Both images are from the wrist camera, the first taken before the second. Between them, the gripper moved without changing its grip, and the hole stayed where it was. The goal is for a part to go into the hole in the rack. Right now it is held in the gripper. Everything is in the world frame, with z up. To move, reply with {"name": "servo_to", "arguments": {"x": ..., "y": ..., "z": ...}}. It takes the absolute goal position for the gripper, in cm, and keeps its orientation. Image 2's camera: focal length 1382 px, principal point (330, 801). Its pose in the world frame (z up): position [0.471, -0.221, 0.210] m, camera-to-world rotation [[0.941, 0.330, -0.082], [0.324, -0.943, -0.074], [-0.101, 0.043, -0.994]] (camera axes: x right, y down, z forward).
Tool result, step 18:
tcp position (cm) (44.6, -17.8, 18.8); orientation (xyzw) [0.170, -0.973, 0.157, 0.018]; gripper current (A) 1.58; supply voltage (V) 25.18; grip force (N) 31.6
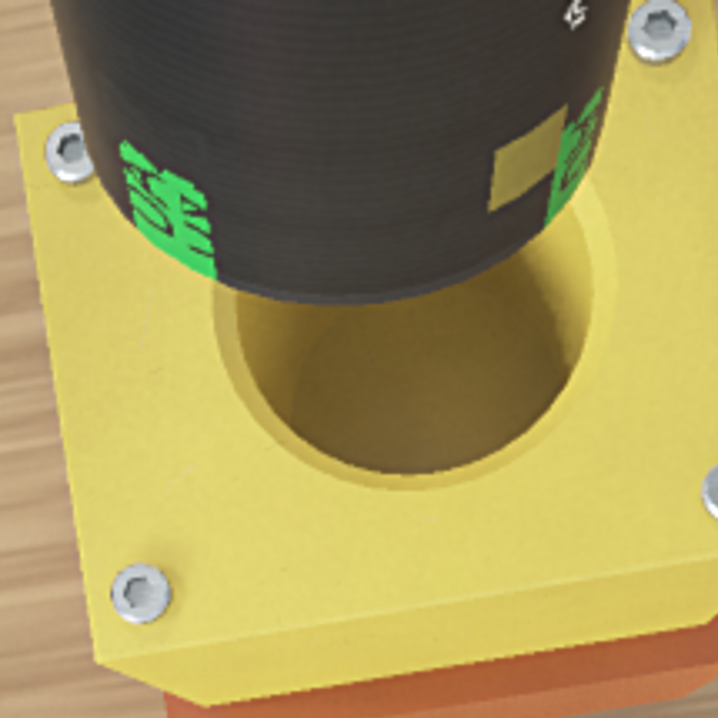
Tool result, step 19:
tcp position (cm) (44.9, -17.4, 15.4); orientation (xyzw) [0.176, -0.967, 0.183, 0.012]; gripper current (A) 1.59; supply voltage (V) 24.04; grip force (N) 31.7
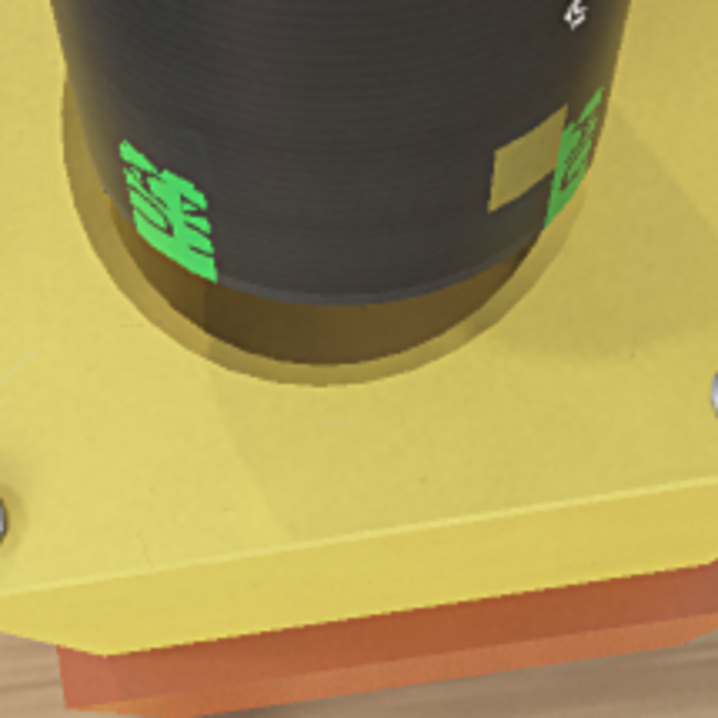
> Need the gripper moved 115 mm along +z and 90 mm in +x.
{"name": "servo_to", "arguments": {"x": 53.9, "y": -17.4, "z": 26.9}}
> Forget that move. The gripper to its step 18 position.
{"name": "servo_to", "arguments": {"x": 44.6, "y": -17.8, "z": 18.8}}
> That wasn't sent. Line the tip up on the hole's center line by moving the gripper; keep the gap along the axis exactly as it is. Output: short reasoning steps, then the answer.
Now at (44.9, -17.4, 15.4)
Move by (-0.2, 0.2, 0.0)
x: 44.9 - 0.2 = 44.7
y: -17.4 + 0.2 = -17.2
z: 15.4 + 0.0 = 15.4
Final answer: {"name": "servo_to", "arguments": {"x": 44.7, "y": -17.2, "z": 15.4}}
